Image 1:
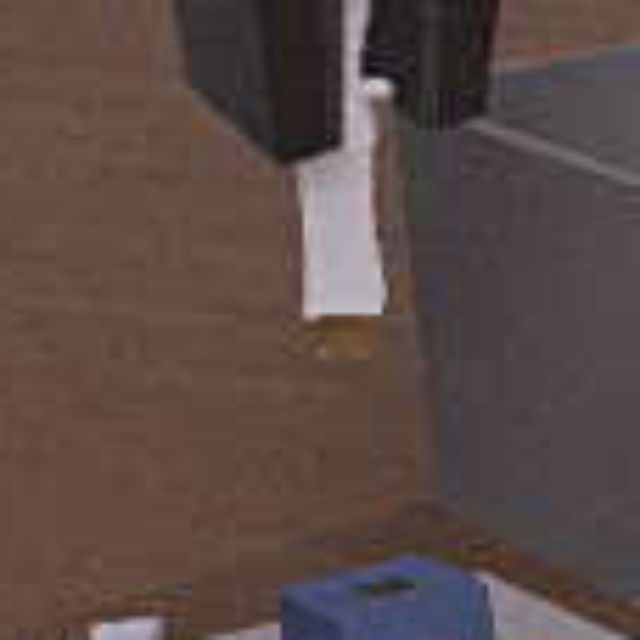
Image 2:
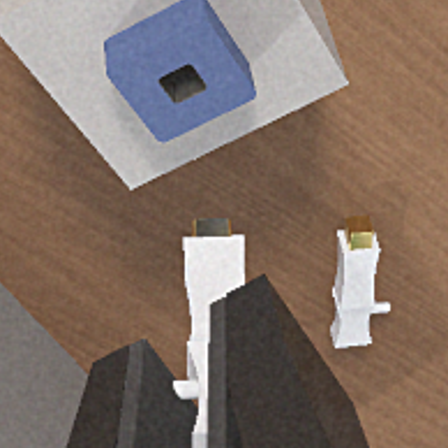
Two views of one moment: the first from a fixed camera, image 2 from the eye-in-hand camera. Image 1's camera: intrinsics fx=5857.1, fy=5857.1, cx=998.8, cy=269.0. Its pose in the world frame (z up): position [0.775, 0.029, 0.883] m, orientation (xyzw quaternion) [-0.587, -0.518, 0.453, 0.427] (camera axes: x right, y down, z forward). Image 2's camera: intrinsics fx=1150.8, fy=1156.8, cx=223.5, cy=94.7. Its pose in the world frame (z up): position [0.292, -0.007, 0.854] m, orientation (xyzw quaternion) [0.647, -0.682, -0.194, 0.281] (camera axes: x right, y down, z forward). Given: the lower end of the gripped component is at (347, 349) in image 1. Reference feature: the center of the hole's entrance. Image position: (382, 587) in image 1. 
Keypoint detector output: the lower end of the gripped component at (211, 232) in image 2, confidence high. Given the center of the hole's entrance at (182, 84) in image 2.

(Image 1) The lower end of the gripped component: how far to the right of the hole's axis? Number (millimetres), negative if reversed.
-0.6

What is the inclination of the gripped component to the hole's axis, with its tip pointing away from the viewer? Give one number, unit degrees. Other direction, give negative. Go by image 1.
7

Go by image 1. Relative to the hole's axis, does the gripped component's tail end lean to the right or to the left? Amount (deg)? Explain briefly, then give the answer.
Tip at (347, 349)
20 mm back along its center line: (336, 167)
If it were straight, that would be at (325, 163)
The difference has a component of 9.6 px to the right
At about 9.71 px/mm, that's 9.6 / 9.71 = 1.0 mm
Its tail end leans asin(1.0 / 20) = 3° that way, so its tip points to the left
So: 3° right

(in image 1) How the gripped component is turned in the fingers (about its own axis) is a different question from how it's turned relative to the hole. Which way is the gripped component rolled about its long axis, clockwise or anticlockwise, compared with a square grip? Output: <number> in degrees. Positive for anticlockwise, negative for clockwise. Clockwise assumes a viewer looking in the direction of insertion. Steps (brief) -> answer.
Across its tip, its midline runs from (322, 350) to (373, 348)
Square in the fingers, that would run from (325, 354) to (370, 344)
So it's rolled about 31° clockwise
So: -31

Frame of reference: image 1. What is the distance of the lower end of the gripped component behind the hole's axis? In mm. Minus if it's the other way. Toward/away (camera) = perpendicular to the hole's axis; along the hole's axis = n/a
7.3

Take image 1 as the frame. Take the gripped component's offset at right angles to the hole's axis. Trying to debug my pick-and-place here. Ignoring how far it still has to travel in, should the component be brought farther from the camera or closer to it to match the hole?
Closer

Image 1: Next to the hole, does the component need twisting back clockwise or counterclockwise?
counterclockwise

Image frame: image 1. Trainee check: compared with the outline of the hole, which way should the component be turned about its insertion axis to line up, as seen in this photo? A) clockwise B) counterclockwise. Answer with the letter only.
B
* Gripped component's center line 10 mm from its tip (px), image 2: (216, 281)
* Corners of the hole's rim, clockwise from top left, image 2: (157, 80), (190, 63), (207, 88), (175, 104)
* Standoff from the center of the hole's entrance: 24.1 mm
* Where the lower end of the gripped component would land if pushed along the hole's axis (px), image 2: (191, 120)
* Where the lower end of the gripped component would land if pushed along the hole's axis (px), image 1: (374, 570)

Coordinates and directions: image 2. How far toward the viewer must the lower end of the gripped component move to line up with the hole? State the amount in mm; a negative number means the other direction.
7.3
